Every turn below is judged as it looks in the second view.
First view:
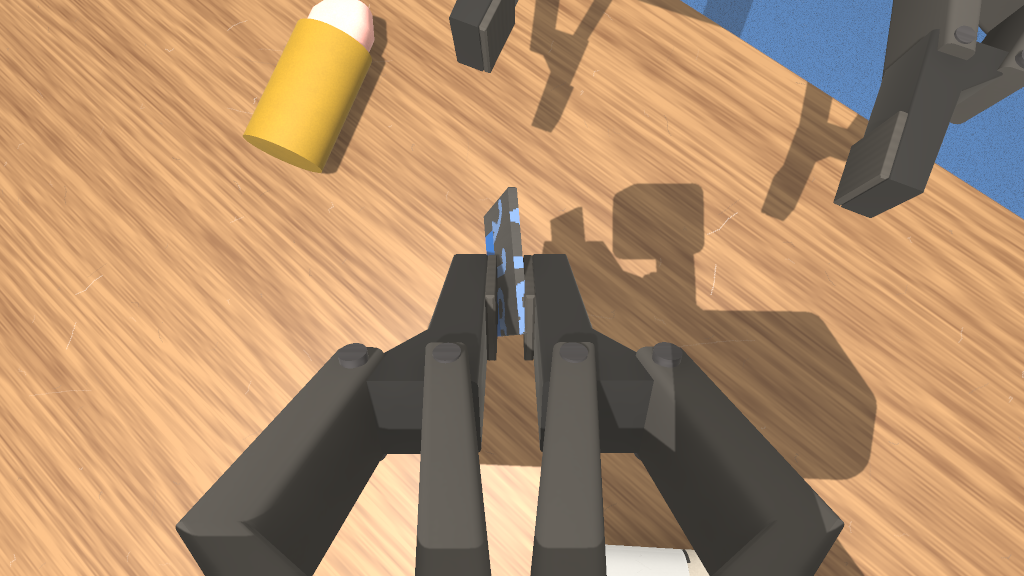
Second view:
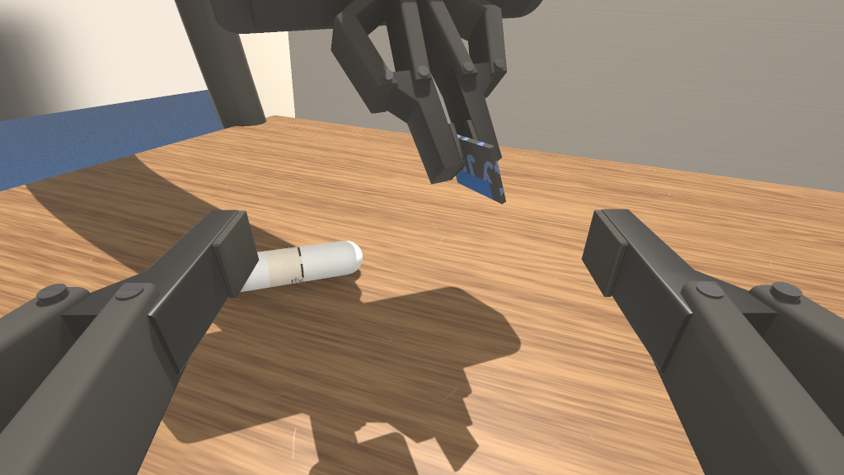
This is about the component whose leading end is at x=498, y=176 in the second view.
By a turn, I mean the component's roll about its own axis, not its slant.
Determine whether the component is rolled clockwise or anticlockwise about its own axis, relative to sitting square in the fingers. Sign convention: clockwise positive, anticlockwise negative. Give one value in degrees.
-16
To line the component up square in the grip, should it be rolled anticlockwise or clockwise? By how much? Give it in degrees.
Clockwise, 16°
